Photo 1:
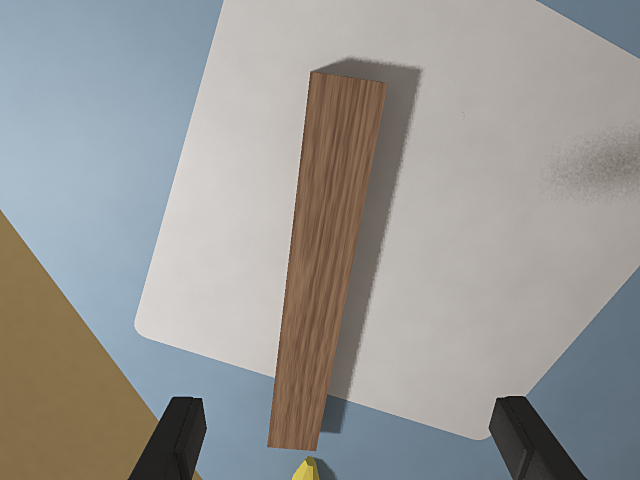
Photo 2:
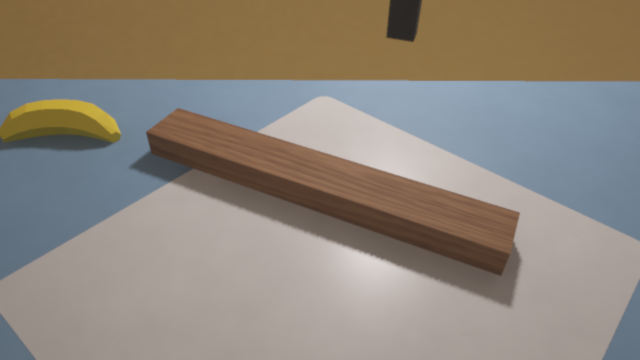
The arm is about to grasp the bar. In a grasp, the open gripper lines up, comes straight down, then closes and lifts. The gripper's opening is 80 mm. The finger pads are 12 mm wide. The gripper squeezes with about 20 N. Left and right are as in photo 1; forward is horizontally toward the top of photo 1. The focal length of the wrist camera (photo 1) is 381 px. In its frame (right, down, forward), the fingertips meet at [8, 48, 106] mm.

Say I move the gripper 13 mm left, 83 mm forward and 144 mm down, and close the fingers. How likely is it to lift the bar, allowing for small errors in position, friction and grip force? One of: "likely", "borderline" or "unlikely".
borderline
